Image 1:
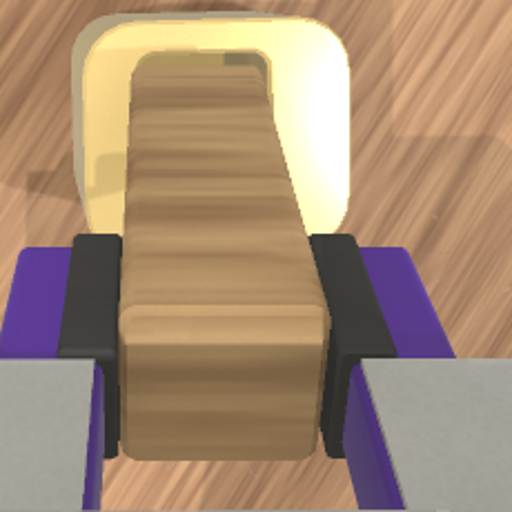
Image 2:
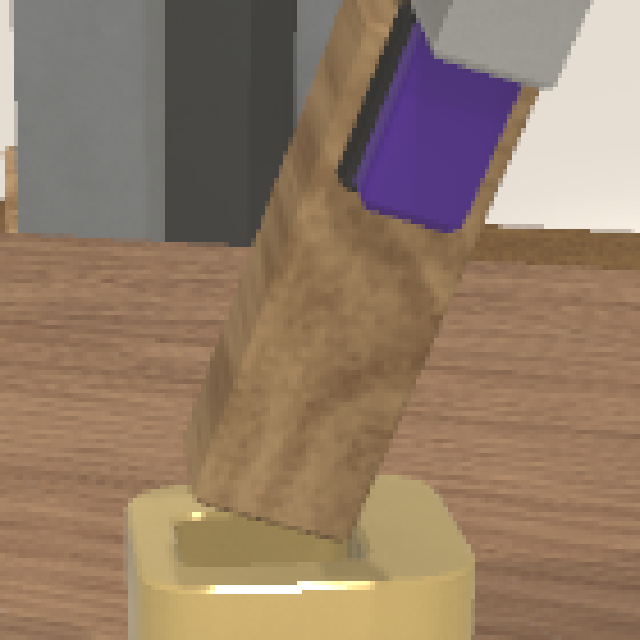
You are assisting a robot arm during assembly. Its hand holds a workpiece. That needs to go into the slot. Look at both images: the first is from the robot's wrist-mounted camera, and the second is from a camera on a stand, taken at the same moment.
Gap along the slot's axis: 0.0089 m
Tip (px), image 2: (263, 490)
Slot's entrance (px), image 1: (205, 119)
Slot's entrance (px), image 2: (267, 535)

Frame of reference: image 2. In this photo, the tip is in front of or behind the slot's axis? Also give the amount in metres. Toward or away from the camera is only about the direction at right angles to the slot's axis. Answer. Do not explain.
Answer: In front, 0.0043 m

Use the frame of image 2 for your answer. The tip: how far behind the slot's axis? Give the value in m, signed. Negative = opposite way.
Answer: -0.0043

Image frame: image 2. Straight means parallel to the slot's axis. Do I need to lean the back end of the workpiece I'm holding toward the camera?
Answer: No.
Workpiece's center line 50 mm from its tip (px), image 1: (210, 271)
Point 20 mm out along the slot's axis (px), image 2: (269, 415)

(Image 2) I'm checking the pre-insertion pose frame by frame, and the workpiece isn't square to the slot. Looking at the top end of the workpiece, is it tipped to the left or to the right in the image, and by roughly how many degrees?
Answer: To the right, about 19.6°
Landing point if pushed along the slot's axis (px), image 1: (186, 114)
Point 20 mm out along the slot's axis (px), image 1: (226, 135)

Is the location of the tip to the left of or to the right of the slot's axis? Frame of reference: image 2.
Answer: Left

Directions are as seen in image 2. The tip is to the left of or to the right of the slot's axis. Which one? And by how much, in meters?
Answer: Left, 0.0008 m
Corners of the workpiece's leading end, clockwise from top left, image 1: (135, 67), (257, 67), (251, 172), (136, 171)
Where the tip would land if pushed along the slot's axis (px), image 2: (262, 543)
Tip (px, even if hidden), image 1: (195, 121)

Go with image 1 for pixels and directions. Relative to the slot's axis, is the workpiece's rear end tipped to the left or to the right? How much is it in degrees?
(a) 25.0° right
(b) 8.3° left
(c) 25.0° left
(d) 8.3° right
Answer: b

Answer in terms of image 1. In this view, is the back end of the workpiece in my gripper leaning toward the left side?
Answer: Yes
